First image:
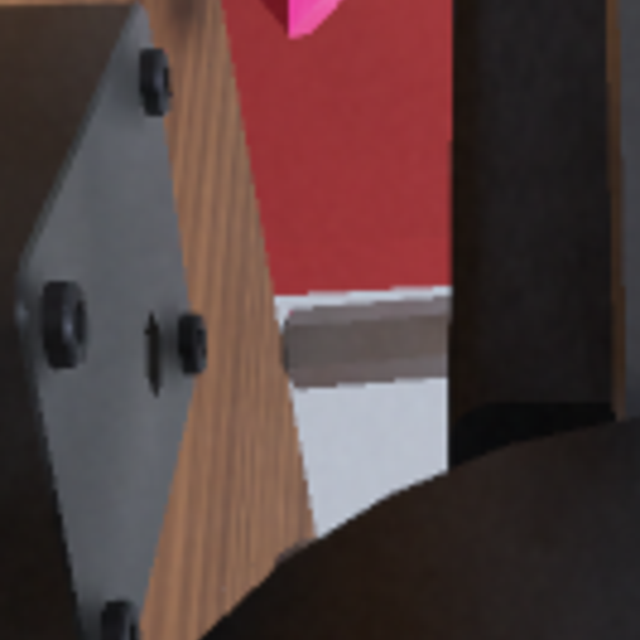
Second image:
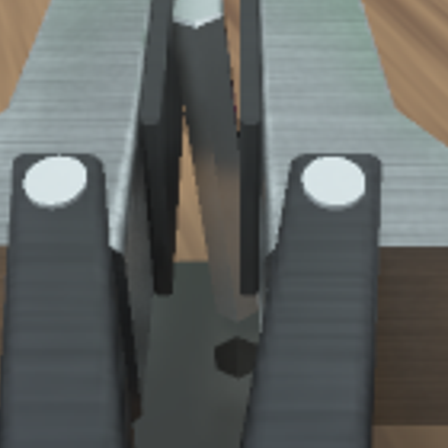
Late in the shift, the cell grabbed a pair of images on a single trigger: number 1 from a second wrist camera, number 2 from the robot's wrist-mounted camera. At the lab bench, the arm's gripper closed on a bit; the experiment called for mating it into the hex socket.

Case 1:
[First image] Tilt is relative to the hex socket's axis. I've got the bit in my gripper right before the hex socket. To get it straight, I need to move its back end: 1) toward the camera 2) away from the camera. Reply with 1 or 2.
2
